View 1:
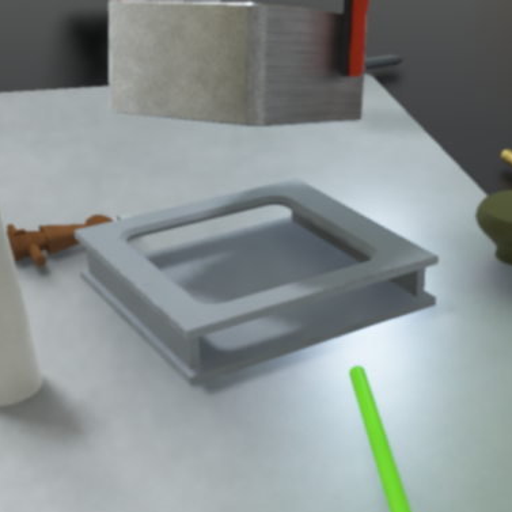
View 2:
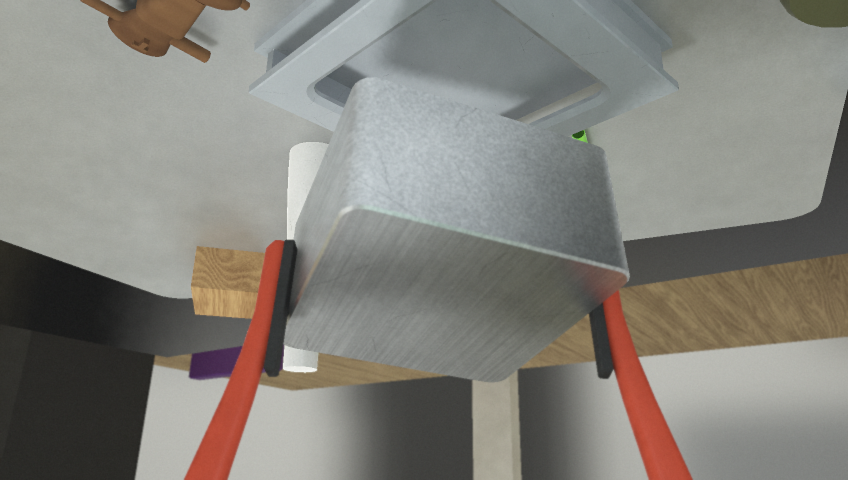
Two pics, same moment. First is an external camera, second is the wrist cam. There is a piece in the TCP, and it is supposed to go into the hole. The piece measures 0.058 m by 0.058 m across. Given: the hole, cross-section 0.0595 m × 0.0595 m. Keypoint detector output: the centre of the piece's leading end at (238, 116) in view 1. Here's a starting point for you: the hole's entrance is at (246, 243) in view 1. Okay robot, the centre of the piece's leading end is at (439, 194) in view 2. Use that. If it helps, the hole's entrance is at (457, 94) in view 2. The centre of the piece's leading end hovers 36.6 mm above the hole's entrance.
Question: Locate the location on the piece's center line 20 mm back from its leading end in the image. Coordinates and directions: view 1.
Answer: (239, 49)
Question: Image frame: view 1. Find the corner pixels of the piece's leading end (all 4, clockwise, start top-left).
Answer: (102, 111), (224, 108), (366, 120), (255, 127)
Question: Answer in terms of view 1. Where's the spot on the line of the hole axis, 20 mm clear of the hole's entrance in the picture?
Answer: (244, 183)
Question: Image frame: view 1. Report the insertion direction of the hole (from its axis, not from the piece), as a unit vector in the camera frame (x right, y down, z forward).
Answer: [0.01, 0.88, 0.48]
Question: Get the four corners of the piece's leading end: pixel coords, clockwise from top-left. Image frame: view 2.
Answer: (359, 69), (614, 149), (494, 278), (292, 231)
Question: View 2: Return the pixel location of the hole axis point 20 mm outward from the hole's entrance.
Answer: (458, 159)
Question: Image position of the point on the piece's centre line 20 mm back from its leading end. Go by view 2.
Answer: (439, 265)
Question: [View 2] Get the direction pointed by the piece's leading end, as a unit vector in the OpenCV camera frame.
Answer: [0.01, -0.81, 0.58]
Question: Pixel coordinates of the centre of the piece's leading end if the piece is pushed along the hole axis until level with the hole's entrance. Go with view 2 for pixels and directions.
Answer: (440, 65)
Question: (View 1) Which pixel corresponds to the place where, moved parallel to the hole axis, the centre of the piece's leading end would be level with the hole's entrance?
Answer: (243, 225)
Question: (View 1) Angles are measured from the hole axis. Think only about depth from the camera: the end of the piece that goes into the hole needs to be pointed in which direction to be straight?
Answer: Away from the camera
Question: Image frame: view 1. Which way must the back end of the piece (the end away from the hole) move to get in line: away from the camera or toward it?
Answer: Toward it
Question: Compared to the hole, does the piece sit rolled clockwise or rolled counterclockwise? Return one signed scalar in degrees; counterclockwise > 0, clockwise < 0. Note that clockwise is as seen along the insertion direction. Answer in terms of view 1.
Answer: 22.7
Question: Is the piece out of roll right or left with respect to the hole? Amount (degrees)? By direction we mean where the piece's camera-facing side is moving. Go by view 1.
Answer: Right, 22.7°
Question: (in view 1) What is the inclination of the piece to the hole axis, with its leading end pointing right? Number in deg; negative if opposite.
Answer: -4.1
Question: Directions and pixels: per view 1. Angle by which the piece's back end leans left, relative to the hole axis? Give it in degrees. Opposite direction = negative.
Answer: -4.1
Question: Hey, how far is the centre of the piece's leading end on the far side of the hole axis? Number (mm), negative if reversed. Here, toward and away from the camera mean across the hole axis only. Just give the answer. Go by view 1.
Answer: 14.5
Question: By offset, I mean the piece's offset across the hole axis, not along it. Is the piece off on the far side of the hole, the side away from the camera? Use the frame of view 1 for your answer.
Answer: Yes
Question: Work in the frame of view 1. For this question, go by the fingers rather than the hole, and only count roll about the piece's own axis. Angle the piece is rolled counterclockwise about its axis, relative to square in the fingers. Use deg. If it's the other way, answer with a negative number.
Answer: -22.7
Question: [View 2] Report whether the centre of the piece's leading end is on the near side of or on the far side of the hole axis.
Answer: Near side
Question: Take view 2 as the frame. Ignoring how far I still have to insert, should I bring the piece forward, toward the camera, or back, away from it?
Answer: I should bring it back.
